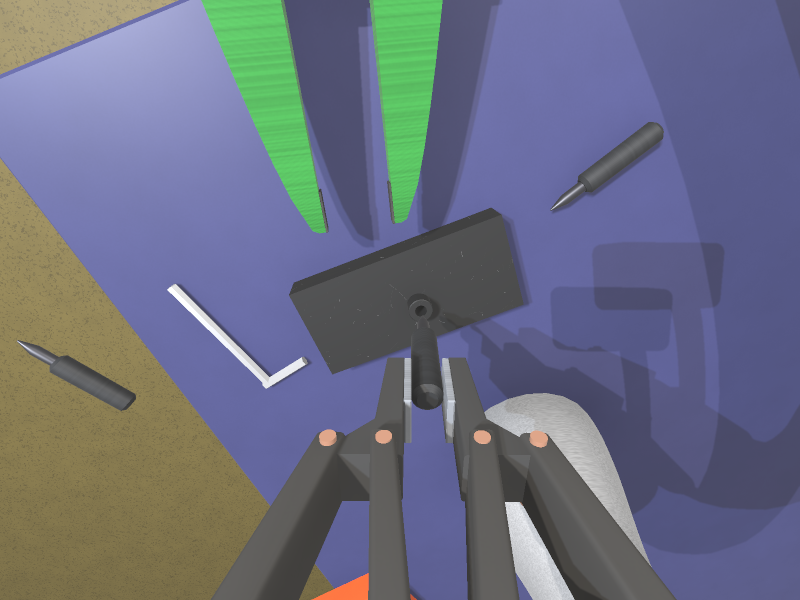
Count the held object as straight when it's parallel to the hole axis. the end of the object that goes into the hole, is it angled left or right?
right

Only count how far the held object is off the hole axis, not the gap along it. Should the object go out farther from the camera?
Yes

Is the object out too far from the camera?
No

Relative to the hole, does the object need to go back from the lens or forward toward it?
Back from the lens, 3.0 mm.

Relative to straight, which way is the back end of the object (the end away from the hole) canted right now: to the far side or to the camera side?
Camera side

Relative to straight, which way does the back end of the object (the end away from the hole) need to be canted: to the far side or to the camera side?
Far side
